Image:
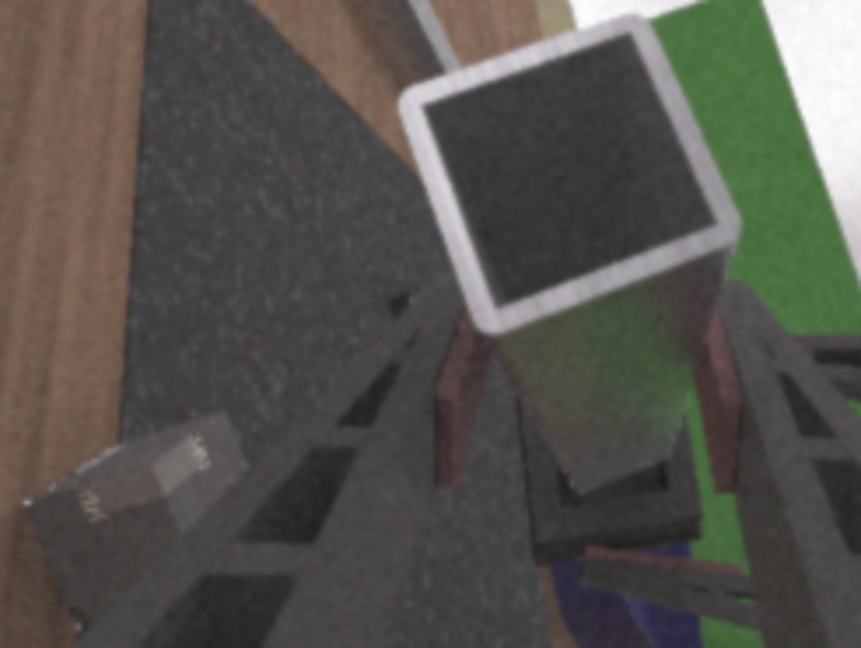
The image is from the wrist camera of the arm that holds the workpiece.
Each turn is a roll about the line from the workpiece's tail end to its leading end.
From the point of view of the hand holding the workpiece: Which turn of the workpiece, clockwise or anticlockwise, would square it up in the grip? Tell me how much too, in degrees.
23° clockwise
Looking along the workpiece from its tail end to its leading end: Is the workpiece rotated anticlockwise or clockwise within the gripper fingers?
Anticlockwise
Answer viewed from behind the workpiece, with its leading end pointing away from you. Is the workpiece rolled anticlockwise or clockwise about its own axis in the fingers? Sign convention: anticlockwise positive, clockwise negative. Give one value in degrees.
+23
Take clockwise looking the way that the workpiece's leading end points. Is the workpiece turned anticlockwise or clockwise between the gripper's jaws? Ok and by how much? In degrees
23° anticlockwise
